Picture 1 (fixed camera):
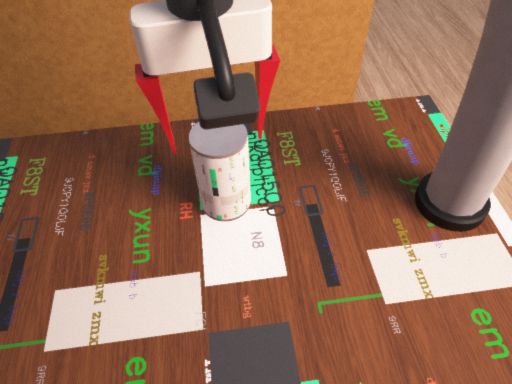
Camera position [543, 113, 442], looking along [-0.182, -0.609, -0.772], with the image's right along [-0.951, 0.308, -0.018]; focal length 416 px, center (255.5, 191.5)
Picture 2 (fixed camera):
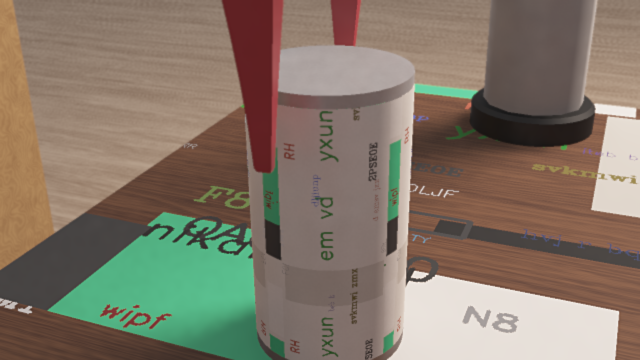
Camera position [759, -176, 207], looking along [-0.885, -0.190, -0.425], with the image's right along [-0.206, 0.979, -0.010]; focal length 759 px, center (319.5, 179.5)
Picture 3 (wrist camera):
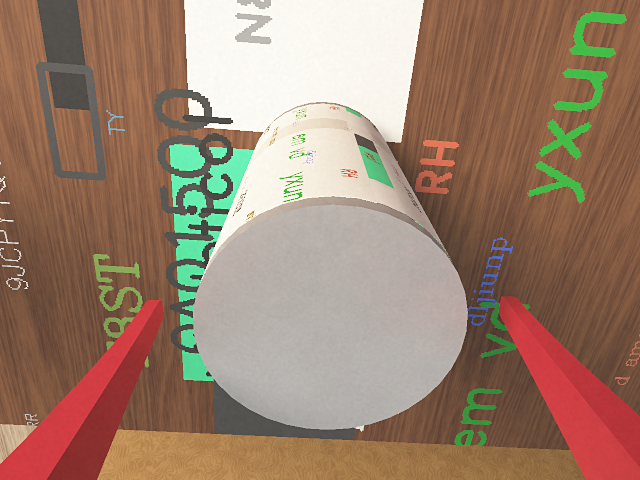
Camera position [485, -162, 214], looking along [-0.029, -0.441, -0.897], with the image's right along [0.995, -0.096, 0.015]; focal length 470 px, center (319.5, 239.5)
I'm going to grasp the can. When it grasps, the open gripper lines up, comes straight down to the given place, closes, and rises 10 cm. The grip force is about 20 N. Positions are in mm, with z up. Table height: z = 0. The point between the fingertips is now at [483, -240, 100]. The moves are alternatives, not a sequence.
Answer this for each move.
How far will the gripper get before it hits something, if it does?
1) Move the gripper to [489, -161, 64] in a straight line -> All the way
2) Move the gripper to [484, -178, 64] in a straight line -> All the way
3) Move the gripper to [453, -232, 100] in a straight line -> About 19 mm
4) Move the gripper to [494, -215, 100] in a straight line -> All the way
